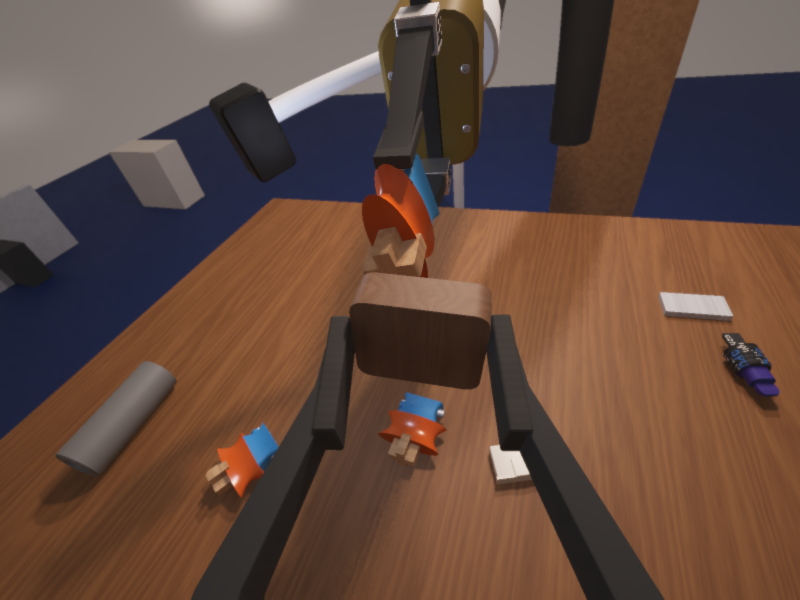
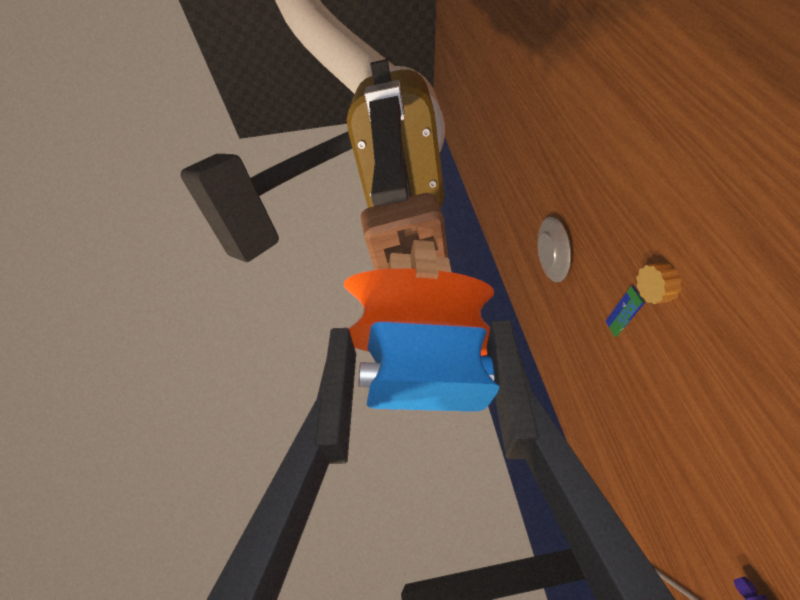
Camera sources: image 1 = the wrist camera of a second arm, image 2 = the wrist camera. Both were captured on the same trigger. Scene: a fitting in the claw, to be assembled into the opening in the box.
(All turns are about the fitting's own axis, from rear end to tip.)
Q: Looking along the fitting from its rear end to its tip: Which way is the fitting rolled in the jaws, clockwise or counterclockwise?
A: Clockwise
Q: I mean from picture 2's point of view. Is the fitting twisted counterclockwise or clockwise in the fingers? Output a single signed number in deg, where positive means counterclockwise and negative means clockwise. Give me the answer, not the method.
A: -12
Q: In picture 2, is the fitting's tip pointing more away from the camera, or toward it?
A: Away
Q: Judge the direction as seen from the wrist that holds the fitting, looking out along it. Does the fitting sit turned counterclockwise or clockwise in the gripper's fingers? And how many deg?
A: Clockwise, 12 deg
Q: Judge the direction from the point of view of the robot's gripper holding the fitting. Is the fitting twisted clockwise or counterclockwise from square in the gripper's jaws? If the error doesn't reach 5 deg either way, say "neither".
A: Clockwise
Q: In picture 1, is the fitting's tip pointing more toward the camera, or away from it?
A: Toward
